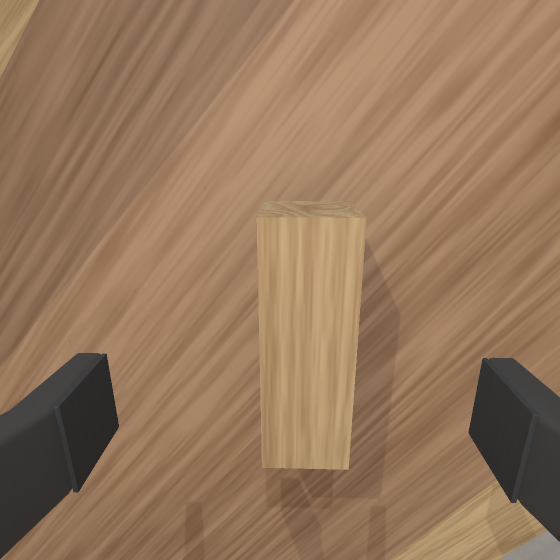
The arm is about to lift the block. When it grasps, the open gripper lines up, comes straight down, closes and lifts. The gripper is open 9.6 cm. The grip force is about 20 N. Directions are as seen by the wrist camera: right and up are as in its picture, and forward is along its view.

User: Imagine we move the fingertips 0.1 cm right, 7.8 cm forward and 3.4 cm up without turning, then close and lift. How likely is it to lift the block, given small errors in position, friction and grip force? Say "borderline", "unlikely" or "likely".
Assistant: likely
